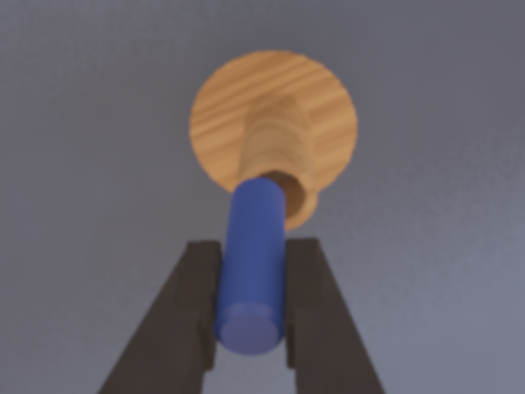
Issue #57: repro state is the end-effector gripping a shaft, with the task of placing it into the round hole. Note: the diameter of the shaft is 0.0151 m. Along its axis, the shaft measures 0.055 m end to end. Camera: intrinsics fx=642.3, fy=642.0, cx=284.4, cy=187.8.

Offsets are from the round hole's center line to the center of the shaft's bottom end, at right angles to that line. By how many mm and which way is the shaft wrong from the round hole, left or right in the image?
5 mm left
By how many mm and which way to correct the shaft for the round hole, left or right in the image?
5 mm right
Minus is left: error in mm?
-5 mm
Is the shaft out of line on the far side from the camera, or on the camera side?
On the camera side, 2 mm.
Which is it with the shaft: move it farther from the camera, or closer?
Move it farther from the camera, 2 mm.
